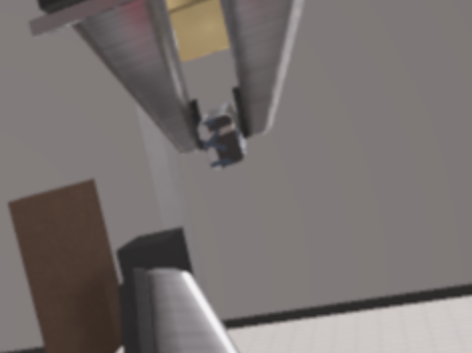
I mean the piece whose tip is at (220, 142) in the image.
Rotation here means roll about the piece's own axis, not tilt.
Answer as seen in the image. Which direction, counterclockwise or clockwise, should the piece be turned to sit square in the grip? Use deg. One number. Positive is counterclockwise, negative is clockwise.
-6
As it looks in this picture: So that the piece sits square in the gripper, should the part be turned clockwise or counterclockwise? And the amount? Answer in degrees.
6° clockwise
